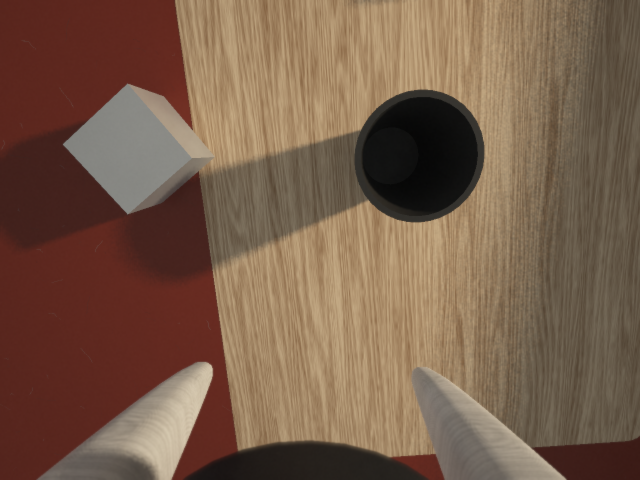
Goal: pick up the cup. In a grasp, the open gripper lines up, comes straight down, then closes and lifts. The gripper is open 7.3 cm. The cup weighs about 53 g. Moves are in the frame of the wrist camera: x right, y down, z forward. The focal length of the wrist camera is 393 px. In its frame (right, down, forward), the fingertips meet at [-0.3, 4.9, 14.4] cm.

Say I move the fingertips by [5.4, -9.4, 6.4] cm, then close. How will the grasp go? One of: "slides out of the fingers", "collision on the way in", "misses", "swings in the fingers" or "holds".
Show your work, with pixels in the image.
Open fingertips: [347, 152] and [485, 156]
Their height above the table: 8.3 cm
Way in: clear.
The fingers overlap it by 0.4 cm from their tips.
Width at the pads: 6.6 cm
Once gripped, the pads press on it head-on.
Weight: about 53 g
Center of mass: [401, 157], 0.9 cm horizontally from the middle of where it's gripped
The pads can hold that.
Answer: holds
